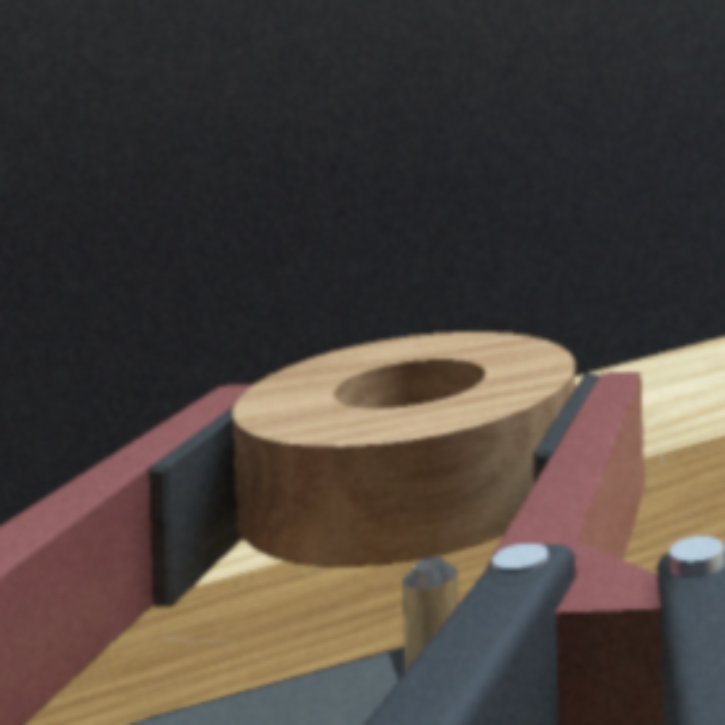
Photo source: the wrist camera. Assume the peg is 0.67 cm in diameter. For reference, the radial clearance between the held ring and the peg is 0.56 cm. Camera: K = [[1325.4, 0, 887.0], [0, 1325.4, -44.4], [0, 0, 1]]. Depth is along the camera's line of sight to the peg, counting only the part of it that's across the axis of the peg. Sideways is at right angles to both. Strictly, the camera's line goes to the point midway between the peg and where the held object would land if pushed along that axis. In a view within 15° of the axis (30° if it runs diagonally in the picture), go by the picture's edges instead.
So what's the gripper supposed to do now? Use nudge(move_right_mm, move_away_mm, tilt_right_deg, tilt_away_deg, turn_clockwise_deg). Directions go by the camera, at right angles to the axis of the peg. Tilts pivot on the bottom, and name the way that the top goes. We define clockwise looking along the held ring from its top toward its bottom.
nudge(1.3, 3.8, 0, 0, 0)
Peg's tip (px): (429, 563)
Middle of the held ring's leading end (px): (415, 491)
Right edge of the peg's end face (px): (443, 560)
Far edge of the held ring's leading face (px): (413, 435)
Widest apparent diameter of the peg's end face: 29 px
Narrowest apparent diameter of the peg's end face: 12 px
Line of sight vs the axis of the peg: 66°
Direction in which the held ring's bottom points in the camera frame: [0.03, 1.00, 0.03]
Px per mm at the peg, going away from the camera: 3.5
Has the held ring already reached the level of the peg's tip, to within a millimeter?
No
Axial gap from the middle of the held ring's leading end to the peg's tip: 11 mm
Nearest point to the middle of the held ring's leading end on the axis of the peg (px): (425, 477)
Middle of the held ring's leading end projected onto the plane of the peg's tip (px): (418, 579)
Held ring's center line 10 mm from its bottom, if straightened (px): (412, 412)
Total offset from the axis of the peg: 4 mm
